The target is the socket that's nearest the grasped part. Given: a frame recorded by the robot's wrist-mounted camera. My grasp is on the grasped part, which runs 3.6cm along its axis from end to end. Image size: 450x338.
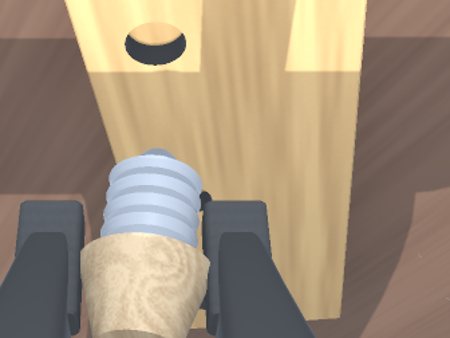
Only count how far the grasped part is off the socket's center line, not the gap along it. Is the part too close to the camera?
No.
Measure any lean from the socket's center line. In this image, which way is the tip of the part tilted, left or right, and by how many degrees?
Right, 6 degrees
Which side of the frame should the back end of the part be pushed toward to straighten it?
Right
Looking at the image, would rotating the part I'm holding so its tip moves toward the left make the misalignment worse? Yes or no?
No
